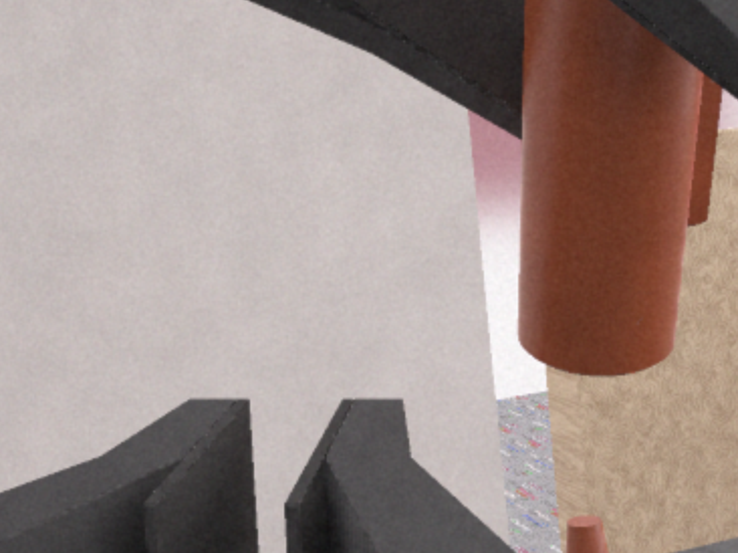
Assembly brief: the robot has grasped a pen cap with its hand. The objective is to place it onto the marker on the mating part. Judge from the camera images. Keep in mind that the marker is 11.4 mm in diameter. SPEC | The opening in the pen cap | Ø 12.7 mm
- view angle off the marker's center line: 71.6°
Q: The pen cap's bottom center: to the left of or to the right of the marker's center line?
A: right
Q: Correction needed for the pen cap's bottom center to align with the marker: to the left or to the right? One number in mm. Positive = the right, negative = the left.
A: -2
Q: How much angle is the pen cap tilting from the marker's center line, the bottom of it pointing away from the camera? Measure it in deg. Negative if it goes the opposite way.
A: 19.3
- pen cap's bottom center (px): (595, 338)
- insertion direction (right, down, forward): [0.09, 0.96, 0.25]
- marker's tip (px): (584, 521)
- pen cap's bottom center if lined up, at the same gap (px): (570, 344)
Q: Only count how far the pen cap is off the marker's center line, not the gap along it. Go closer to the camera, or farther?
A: Closer.
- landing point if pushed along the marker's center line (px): (608, 512)
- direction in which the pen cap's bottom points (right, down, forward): [-0.01, 0.83, 0.56]
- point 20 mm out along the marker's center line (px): (567, 318)
